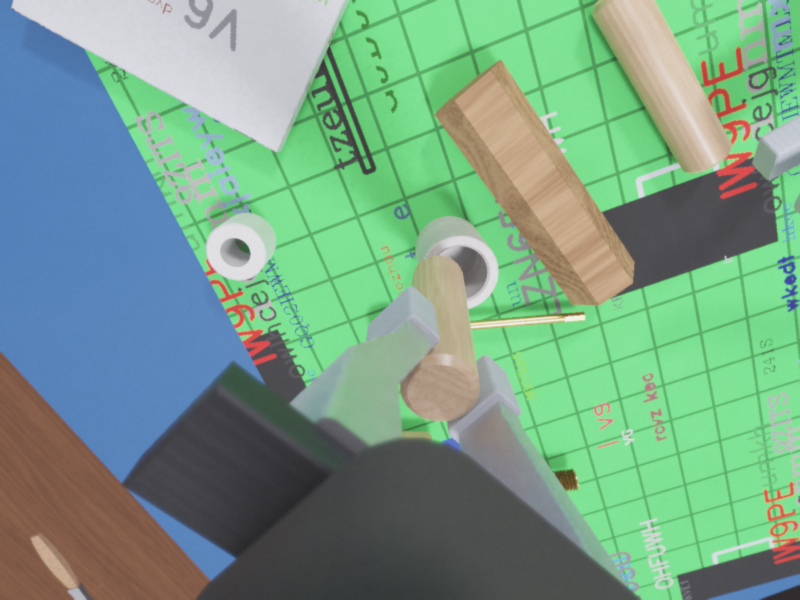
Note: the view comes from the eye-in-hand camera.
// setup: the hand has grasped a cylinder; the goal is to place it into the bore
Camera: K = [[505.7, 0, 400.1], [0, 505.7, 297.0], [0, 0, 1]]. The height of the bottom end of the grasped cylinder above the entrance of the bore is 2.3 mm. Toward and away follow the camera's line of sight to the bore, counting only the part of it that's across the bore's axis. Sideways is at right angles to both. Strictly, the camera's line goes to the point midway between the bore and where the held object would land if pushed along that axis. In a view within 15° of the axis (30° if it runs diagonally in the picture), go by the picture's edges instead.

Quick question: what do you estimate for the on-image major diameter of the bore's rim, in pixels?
57 px

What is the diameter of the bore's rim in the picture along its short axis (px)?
53 px

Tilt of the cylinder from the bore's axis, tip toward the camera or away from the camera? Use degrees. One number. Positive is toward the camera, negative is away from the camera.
0

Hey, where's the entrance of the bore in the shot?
(459, 274)

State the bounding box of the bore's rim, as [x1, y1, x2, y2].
[431, 246, 487, 301]

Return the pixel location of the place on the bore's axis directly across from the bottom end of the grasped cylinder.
(460, 276)

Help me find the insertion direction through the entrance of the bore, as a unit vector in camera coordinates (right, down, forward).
[-0.02, -0.35, 0.94]

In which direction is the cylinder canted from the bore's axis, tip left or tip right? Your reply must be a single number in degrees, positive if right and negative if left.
5

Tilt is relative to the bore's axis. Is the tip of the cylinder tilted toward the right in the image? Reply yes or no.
yes

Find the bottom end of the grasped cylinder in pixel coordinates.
(437, 278)

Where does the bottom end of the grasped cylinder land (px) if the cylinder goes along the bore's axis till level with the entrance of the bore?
(437, 276)
